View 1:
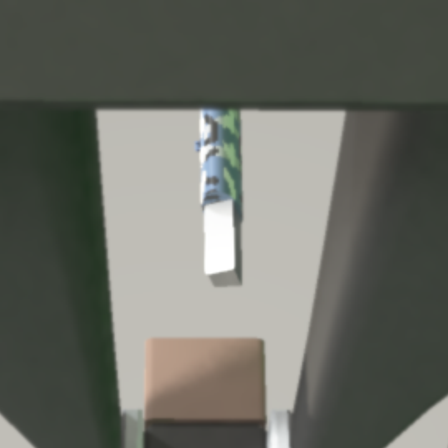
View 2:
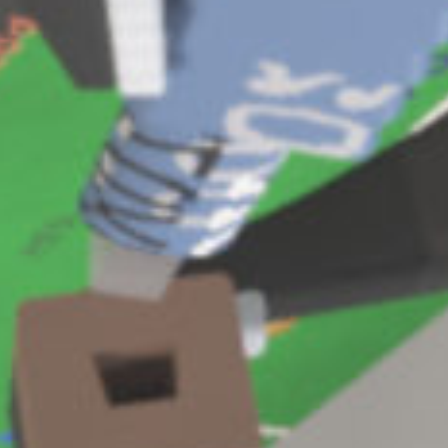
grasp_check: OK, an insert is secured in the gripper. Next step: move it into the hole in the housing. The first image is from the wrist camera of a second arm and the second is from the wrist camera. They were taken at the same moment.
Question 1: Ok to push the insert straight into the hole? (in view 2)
No. Tilt the insert's tail end 7.7° left and 2.1° toward the camera, pivoting on its leading end. Roll it 15.1° counterclockwise, as seen from its tail end. Shift the insert 0.0022 m right and 0.0021 m toward the camera. Then guide it straight in.
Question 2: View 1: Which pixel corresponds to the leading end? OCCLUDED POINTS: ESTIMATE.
(224, 278)
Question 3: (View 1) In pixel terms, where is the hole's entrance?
(203, 371)
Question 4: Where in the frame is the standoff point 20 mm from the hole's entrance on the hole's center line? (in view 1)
(202, 229)
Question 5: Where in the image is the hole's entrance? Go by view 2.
(138, 375)
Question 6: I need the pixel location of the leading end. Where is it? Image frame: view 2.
(126, 271)
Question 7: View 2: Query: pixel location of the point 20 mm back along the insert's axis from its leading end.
(196, 146)
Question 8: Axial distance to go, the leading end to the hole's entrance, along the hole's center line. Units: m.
0.0137 m
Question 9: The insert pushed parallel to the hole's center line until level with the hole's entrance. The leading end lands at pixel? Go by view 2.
(113, 342)
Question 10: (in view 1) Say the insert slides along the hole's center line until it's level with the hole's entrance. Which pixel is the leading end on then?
(225, 376)
